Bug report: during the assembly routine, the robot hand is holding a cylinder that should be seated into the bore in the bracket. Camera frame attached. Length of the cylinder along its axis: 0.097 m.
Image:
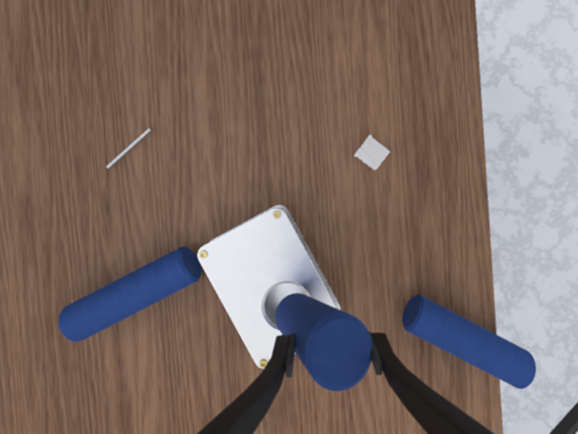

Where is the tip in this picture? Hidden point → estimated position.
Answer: [295, 314]
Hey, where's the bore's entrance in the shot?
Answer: [286, 306]
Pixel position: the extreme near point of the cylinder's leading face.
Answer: [298, 295]
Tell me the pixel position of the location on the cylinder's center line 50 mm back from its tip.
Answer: [313, 329]
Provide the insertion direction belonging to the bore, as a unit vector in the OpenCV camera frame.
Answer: [-0.02, -0.01, 1.00]
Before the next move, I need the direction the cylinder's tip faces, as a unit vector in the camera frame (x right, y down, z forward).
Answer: [-0.26, 0.25, 0.93]
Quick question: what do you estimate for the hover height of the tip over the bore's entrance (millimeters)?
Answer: 15.0 mm
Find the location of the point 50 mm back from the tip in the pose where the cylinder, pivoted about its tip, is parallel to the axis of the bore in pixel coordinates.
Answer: [289, 356]
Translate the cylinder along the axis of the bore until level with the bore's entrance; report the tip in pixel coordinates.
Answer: [296, 305]
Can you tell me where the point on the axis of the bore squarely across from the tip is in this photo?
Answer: [284, 315]
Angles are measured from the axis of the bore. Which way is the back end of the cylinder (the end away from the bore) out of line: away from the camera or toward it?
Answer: Toward it
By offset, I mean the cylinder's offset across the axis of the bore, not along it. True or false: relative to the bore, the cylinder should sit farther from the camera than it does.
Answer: True
